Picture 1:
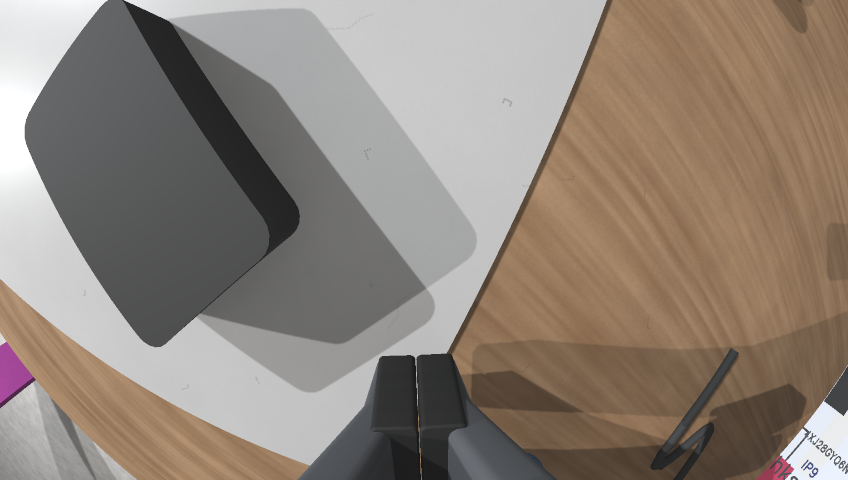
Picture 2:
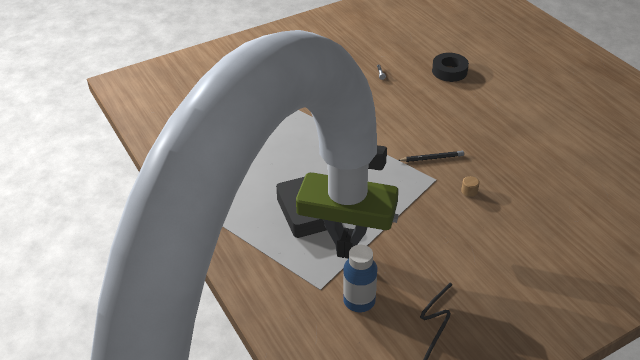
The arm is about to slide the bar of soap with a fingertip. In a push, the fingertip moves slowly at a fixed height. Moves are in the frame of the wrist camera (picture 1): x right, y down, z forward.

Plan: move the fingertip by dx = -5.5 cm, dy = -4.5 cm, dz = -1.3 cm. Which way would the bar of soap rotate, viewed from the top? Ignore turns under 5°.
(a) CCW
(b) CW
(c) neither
c

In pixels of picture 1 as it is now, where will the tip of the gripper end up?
[208, 233]

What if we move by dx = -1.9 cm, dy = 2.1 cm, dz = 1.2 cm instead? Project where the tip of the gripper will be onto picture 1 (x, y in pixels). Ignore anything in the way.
[362, 432]

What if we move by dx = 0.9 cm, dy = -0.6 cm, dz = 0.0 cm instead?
[450, 371]
